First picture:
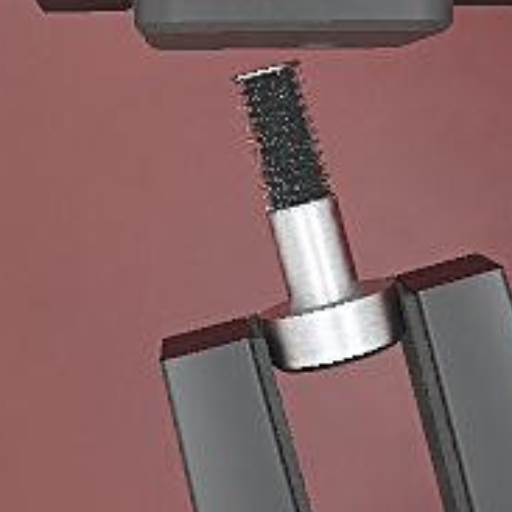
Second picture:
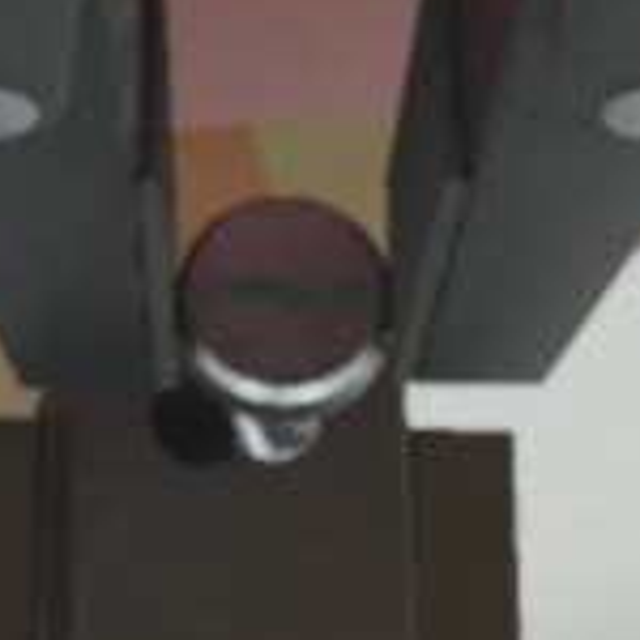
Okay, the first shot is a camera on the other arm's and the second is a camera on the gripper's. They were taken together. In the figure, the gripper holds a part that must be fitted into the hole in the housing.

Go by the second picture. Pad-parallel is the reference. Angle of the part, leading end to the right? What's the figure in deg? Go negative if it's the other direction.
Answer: 0
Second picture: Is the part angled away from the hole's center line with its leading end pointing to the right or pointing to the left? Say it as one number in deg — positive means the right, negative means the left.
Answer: +14
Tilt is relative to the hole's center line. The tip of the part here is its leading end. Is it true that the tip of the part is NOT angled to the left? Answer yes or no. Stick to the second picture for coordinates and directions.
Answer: yes
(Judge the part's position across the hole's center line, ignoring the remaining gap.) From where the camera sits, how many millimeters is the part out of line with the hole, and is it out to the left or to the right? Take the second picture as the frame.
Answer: 4 mm, to the right
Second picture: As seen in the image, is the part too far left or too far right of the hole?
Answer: Too far right
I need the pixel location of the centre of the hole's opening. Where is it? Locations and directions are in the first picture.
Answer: (318, 45)
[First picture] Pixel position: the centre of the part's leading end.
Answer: (265, 68)
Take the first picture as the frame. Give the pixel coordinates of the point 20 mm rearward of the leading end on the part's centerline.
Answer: (328, 307)
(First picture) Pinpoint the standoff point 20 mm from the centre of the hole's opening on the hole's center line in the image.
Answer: (321, 293)
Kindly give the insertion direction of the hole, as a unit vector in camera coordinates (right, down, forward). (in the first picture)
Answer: [-0.01, -1.00, -0.03]
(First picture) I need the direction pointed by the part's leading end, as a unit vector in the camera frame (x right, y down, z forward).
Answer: [-0.26, -0.97, -0.05]
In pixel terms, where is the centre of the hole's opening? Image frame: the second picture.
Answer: (199, 417)
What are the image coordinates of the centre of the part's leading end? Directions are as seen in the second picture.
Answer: (274, 414)
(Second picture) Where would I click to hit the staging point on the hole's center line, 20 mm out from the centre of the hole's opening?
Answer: (287, 327)
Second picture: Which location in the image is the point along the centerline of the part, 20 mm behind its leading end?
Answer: (282, 316)
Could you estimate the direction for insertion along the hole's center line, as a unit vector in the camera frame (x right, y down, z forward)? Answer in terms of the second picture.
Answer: [-0.28, 0.17, 0.95]
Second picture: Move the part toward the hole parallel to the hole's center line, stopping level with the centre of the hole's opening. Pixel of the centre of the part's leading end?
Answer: (266, 421)
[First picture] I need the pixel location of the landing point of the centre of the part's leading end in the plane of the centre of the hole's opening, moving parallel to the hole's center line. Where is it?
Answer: (264, 45)
